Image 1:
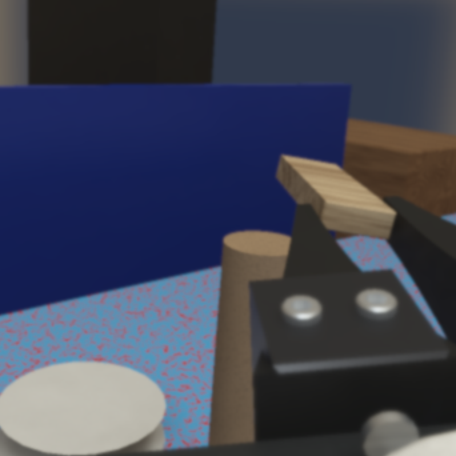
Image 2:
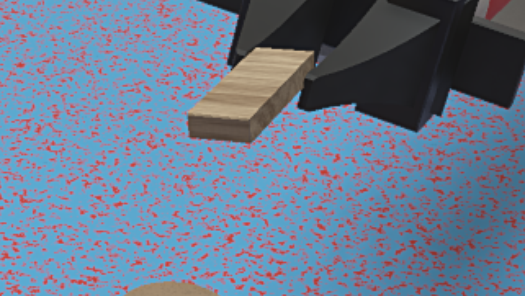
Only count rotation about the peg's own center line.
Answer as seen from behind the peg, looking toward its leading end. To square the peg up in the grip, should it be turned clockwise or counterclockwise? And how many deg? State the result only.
counterclockwise, 15.2°
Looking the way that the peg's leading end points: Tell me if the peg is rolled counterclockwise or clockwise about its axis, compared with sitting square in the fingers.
clockwise
